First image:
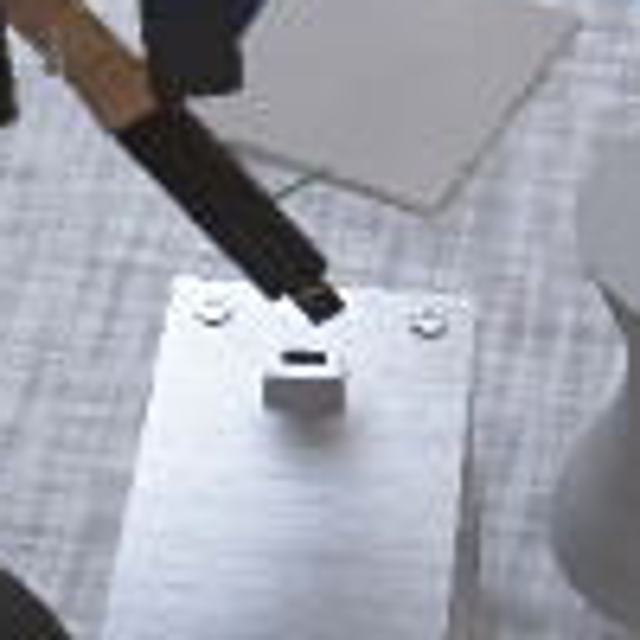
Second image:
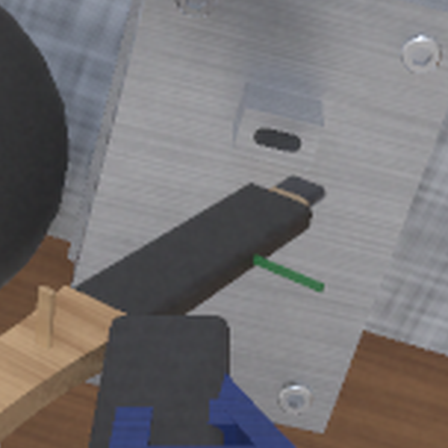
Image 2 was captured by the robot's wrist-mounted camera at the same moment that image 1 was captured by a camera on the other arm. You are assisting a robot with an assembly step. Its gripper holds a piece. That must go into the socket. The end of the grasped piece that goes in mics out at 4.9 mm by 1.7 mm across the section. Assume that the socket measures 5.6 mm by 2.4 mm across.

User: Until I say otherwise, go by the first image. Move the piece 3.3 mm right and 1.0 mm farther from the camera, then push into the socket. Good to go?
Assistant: Not yet. That move goes the wrong way. Tilt the piece's tail end 32° right and 6° closer to the camera, pivoting on its tip. Turn it 10° clockwise, as seen from its tail end. Shift the piece 3.3 mm left and 1.0 mm farther from the camera. Then guide it straight in.
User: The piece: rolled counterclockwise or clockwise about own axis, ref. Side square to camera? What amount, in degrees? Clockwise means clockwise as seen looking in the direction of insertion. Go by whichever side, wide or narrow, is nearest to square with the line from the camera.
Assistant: Hard to tell from this view: probably between 67° clockwise and 19° clockwise. I'd look again from closer, or from another side.
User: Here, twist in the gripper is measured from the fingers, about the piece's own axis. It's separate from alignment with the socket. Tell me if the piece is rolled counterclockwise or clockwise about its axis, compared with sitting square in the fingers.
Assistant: clockwise
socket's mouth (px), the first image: (303, 357)
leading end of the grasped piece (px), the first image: (330, 314)
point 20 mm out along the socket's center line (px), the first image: (296, 234)
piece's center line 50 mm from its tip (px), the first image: (51, 17)
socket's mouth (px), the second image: (277, 140)
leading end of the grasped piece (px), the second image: (307, 187)
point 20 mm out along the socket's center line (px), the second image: (279, 239)
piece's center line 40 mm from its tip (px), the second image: (67, 341)
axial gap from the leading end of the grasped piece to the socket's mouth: 8.0 mm
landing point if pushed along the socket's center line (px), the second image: (305, 150)
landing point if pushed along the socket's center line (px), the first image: (332, 362)
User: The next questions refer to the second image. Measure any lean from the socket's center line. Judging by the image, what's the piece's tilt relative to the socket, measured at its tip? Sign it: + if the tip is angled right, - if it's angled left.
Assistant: 31°
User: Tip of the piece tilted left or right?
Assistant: Right
